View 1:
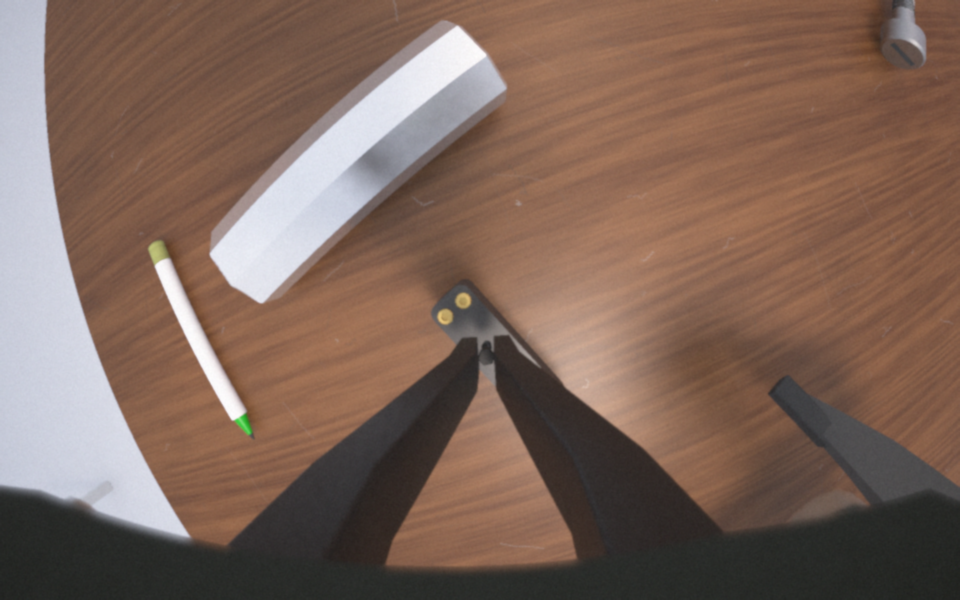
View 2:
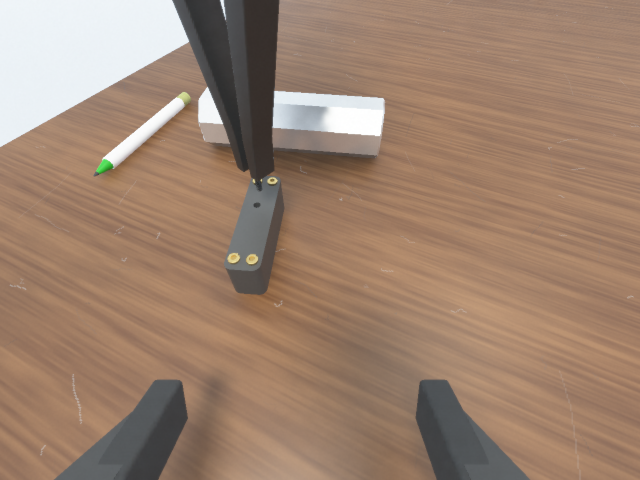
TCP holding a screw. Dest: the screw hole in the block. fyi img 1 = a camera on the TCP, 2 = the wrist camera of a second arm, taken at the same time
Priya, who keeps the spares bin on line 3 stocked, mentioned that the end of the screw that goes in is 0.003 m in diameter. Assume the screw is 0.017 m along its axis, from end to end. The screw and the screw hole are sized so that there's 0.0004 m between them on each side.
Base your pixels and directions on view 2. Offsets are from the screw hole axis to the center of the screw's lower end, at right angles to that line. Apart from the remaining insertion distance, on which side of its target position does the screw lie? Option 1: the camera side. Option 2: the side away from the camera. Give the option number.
2
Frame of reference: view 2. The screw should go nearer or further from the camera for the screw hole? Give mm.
Nearer, 1.3 mm.
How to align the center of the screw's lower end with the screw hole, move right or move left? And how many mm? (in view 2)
3.1 mm left
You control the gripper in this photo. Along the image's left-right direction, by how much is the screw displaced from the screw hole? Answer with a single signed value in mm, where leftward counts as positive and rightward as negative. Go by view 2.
-3.1 mm
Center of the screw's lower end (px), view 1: [487, 344]
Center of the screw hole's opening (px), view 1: [486, 347]
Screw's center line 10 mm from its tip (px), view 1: [486, 352]
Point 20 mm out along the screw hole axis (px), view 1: [485, 362]
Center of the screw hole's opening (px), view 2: [256, 205]
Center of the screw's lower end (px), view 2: [259, 189]
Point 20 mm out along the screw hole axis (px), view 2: [250, 175]
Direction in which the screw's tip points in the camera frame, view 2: [0.00, 0.61, 0.79]
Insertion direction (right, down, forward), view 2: [0.00, 0.61, 0.79]
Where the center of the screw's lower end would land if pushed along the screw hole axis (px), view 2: [262, 202]
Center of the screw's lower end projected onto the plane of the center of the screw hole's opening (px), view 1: [487, 338]
